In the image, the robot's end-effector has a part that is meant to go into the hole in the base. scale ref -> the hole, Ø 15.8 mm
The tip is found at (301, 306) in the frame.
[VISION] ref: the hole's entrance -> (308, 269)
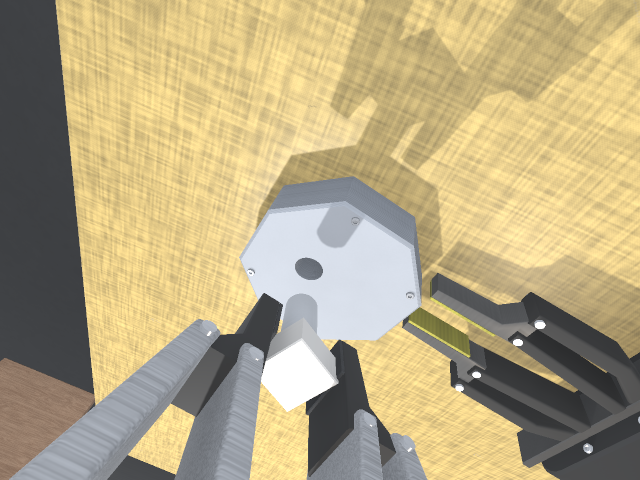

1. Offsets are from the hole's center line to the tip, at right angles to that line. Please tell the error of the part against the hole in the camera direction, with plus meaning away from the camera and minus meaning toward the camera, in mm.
-2.7 mm

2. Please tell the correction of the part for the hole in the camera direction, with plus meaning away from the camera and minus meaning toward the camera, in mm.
+2.7 mm

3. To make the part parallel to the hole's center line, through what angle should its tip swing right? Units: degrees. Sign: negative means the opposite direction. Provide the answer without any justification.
6

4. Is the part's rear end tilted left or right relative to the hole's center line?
Right

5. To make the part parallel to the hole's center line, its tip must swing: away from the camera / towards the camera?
Towards

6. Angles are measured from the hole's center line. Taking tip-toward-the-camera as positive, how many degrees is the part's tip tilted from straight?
-21 degrees

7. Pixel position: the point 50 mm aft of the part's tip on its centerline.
(294, 373)

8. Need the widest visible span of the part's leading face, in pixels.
23 px

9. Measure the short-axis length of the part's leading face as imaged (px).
21 px

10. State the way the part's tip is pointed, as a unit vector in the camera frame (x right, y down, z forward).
[0.02, -0.32, 0.95]

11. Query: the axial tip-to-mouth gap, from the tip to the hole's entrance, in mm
29.1 mm

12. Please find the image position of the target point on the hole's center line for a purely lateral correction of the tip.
(294, 307)

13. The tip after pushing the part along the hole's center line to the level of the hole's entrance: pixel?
(315, 267)

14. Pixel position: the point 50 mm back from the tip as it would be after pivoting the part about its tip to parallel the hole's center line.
(267, 401)

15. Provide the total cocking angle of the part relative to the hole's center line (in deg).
22°
